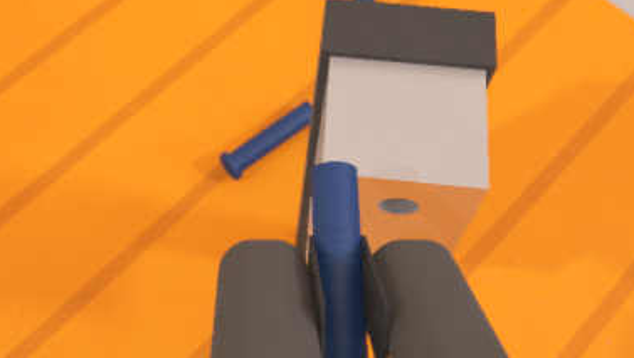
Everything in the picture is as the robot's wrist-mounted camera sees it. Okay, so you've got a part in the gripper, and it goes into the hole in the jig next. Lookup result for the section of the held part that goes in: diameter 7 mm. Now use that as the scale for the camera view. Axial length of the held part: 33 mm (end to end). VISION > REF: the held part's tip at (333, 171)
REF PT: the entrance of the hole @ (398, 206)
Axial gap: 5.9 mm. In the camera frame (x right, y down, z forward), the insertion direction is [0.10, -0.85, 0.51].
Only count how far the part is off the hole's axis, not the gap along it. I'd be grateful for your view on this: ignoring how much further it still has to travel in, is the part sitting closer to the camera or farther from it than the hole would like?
closer

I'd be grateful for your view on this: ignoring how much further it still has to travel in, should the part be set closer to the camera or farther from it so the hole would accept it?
farther

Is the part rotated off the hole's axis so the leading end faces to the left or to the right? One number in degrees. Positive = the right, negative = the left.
-5.8

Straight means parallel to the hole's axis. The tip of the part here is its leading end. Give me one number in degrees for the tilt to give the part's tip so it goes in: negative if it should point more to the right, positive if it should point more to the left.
-5.8°

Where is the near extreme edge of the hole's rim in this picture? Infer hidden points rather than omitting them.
(399, 198)

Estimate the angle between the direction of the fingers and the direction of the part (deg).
48.8°

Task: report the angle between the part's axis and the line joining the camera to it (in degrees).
65.8°

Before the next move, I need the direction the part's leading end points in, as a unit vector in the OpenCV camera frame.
[0.00, -0.86, 0.52]

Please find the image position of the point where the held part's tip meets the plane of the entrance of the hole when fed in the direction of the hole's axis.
(336, 135)

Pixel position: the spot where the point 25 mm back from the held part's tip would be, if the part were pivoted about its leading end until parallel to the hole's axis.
(322, 338)
